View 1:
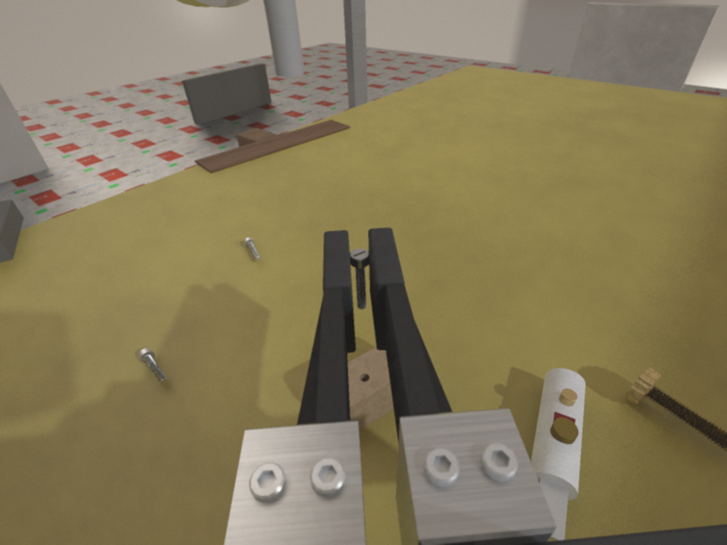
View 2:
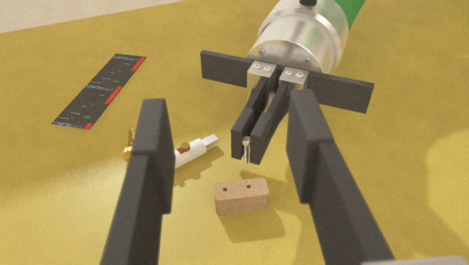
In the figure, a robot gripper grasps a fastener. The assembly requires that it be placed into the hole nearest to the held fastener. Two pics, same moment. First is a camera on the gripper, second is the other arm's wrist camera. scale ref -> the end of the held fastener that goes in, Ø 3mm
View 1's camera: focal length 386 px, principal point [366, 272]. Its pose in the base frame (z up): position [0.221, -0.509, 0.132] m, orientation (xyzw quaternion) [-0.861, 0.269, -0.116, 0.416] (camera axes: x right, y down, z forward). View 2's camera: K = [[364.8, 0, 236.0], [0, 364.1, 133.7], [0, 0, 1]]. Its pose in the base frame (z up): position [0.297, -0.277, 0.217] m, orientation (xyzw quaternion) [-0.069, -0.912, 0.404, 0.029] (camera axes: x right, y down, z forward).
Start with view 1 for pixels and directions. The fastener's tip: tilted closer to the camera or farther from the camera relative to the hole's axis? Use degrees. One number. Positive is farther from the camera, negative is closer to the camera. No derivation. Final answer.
0
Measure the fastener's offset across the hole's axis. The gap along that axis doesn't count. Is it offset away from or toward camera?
Away
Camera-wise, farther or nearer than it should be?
Farther
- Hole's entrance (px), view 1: [364, 377]
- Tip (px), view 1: [361, 306]
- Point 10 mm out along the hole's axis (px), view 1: [363, 359]
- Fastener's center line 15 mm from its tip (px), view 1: [360, 268]
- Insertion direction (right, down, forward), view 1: [0.02, 0.78, 0.63]
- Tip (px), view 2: [246, 162]
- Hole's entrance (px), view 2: [248, 186]
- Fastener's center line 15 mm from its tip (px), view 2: [246, 145]
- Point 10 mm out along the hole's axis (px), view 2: [248, 177]
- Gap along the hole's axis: 29 mm
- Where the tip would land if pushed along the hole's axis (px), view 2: [245, 191]
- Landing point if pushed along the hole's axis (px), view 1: [364, 365]
